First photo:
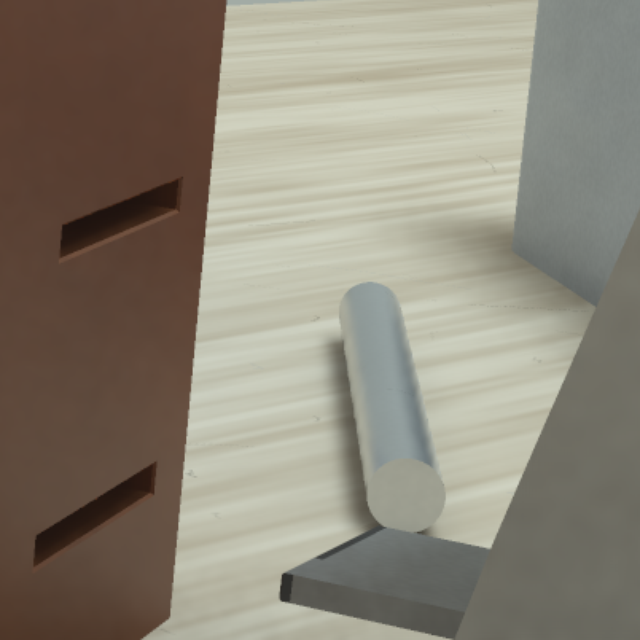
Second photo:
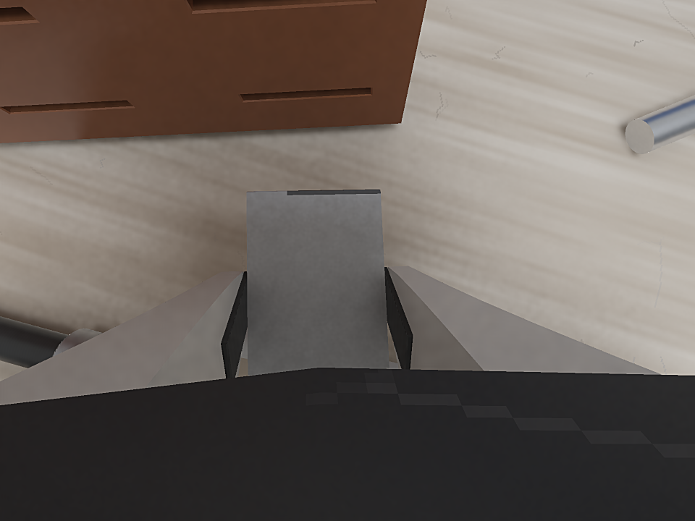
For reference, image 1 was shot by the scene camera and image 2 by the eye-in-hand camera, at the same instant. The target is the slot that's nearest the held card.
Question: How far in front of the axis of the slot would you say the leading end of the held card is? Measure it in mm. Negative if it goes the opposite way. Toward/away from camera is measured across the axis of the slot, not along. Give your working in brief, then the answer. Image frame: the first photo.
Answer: The first photo: leading end at (329, 561), slot at (97, 514)
The second photo: leading end at (314, 191), slot at (306, 95)
Let g be the gap along the axis, d the offset away from the first photo's camera, and s the offset downward in the first photo
s ≈ -0.3 mm
In the first photo it looks 17.9 mm out along the axis: 0.94 g + 0.34 d = 17.9
In the second photo it looks 1.1 mm across the axis (right is positive): 0.98 d - 0.2 s = 1.1
Solving: g = 18.7 mm, d = 1.1 mm
So: -1.1
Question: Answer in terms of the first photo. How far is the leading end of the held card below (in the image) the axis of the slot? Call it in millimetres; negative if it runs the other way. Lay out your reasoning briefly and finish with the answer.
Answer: Leading end at (329, 561), slot at (97, 514)
Gap along the axis ≈ 18.7 mm
Pushed straight in, it lands at (102, 511)
Its miss has a component of 4.4 px toward the top of the picture
Scale that way ≈ 12.79 px/mm
Offset = 4.4 / 12.79 = 0.3 mm
So: -0.3
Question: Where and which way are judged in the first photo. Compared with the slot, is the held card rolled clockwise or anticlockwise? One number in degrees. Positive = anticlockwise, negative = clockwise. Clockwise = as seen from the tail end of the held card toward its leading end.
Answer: -6
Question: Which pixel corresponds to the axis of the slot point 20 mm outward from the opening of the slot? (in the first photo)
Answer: (341, 568)
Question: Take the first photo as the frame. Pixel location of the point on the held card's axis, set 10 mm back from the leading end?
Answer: (457, 588)
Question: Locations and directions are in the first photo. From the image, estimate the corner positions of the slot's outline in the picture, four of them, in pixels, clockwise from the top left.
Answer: (36, 537), (155, 464), (153, 493), (34, 569)
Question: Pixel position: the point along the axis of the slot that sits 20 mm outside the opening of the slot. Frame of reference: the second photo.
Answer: (308, 198)
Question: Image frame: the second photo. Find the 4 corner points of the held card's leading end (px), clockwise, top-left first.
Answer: (246, 190), (380, 188), (378, 192), (248, 194)
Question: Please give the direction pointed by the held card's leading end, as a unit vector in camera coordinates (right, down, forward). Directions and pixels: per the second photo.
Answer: [-0.04, -0.99, 0.12]
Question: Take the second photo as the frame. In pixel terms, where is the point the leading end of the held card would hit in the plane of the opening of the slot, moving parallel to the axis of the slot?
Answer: (311, 94)
